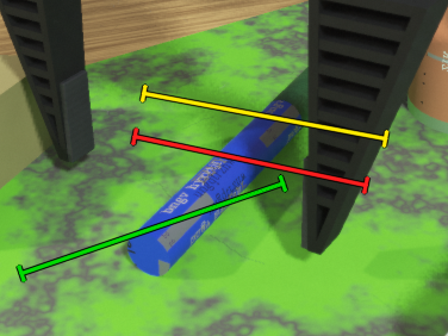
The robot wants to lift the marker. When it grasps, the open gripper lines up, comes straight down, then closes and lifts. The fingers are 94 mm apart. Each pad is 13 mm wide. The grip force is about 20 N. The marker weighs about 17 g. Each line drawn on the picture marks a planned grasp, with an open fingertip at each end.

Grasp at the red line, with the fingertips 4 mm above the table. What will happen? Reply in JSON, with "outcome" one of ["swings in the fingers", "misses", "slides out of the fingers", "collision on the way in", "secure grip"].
{"outcome": "secure grip"}
